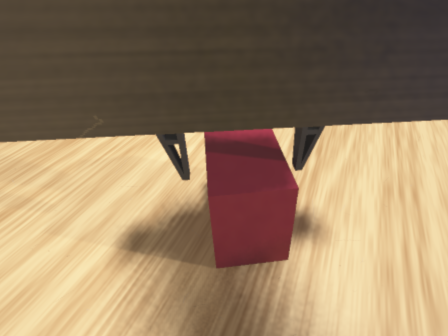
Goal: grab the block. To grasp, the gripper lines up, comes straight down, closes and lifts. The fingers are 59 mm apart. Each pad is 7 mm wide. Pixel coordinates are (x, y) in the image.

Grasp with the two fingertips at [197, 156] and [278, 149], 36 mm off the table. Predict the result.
It's held firmly, and lifts cleanly.
